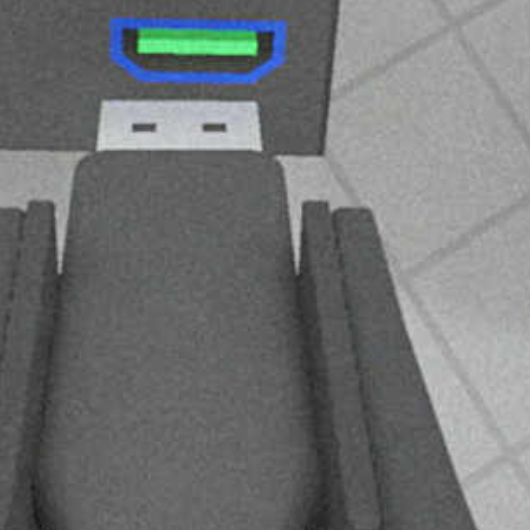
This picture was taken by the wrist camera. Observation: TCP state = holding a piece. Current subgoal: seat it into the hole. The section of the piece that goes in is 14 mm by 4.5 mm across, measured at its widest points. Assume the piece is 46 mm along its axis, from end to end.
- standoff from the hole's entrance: 6 mm
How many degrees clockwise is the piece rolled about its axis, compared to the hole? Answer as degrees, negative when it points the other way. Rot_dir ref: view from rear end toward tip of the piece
-1.5
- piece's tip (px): (179, 120)
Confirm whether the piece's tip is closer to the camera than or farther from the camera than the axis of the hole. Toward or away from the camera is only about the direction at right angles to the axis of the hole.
farther
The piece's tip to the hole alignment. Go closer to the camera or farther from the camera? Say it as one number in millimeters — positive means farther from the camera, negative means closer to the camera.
-4
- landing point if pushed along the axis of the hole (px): (179, 84)
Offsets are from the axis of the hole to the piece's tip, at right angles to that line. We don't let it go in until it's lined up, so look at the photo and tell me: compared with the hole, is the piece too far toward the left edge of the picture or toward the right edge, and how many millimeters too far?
Toward the left edge, 2 mm
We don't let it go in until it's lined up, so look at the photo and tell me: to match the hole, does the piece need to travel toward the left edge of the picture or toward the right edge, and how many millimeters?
Toward the right edge, 2 mm
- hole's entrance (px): (197, 51)
